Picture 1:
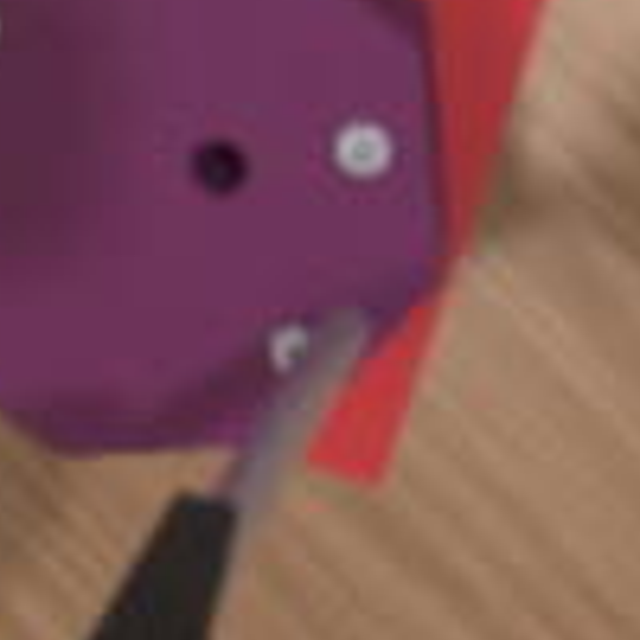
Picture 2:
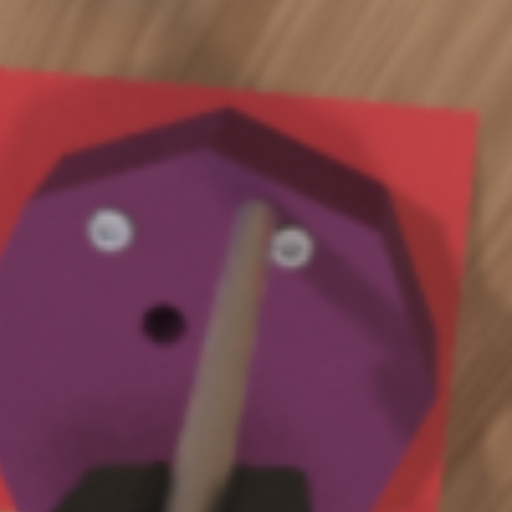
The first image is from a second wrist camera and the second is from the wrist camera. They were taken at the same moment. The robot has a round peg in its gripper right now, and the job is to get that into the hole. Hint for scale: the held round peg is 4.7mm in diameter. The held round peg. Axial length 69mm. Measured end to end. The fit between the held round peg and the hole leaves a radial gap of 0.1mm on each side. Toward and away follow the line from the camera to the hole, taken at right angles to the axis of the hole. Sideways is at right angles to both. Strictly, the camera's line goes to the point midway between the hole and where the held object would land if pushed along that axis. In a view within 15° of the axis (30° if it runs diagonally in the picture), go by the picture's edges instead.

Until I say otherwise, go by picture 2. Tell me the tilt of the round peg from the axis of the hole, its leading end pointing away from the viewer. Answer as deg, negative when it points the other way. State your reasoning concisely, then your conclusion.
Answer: Leading end at [257, 217]
30 mm back along its center line: [221, 379]
If it were straight, that would be at [213, 342]
The difference has a component of 33.0 px away from the viewer
At about 9.96 px/mm, that's 33.0 / 9.96 = 3.3 mm
Its rear end leans asin(3.3 / 30) = 6° that way, so its leading end points toward the viewer
Final answer: -6

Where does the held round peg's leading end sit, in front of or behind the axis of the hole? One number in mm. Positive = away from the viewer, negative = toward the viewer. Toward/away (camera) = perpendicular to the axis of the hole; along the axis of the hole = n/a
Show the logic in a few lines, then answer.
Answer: Picture 2: leading end at [257, 217], hole at [163, 326]
Picture 1: leading end at [344, 324], hole at [217, 169]
Let g be the gap along the axis, d the offset away from picture 2's camera, and s the offset to the right in picture 2
s ≈ 5.2 mm
In picture 2 it looks -14.5 mm out along the axis: 0.47 g + 0.88 d - 0.03 s = -14.5
In picture 1 it looks 16.2 mm across the axis (right is positive): -0.99 d - 0.13 s = 16.2
Solving: g = 1.4 mm, d = -17.0 mm
Final answer: -17.0

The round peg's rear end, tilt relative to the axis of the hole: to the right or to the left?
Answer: right

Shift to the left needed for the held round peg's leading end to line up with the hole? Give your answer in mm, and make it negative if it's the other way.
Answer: 5.2
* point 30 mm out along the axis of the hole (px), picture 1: [147, 309]
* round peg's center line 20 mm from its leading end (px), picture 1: [285, 427]
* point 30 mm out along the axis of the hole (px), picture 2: [101, 469]
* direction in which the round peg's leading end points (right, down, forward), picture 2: [-0.02, -0.37, 0.93]
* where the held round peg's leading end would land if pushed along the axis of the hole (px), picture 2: [258, 213]
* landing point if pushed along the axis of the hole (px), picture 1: [346, 318]
